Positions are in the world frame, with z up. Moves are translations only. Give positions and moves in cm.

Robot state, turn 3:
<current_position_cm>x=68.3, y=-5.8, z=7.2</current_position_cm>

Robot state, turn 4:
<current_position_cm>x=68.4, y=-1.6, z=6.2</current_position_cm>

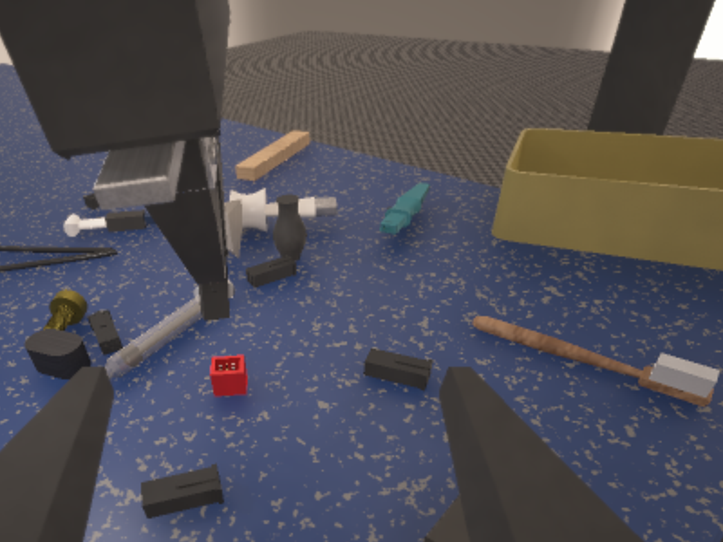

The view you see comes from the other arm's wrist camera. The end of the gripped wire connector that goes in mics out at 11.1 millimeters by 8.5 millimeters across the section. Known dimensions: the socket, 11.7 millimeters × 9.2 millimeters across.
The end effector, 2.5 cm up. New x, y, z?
x=68.4, y=-1.6, z=8.7
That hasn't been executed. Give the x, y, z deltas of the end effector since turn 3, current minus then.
x=0.1, y=4.2, z=-1.0
